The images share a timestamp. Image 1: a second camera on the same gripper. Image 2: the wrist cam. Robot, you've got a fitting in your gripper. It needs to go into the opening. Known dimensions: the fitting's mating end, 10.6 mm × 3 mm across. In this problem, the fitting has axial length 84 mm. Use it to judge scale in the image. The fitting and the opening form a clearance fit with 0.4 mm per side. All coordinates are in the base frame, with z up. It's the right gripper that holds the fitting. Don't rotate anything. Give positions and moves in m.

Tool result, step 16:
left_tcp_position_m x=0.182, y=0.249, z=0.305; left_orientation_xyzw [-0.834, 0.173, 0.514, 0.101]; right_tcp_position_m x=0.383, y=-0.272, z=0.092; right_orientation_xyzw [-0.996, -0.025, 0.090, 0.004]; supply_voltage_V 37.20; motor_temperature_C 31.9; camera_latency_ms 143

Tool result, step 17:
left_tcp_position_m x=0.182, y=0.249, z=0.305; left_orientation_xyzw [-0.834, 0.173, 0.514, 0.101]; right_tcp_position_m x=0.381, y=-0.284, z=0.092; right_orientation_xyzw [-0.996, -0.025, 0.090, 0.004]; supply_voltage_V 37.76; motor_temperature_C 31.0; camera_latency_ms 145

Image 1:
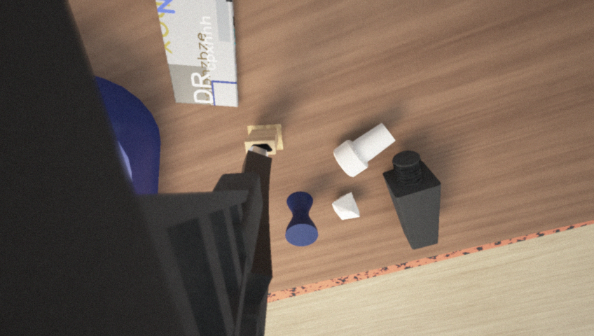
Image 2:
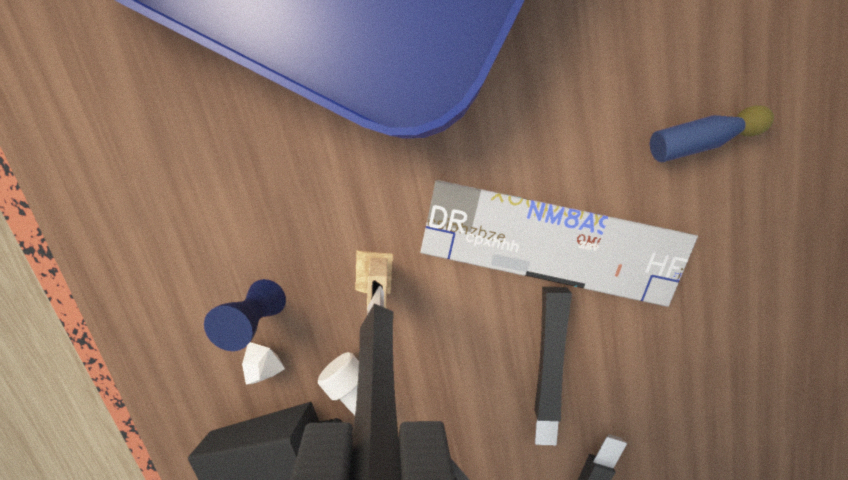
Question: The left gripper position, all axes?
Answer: x=0.182, y=0.249, z=0.305
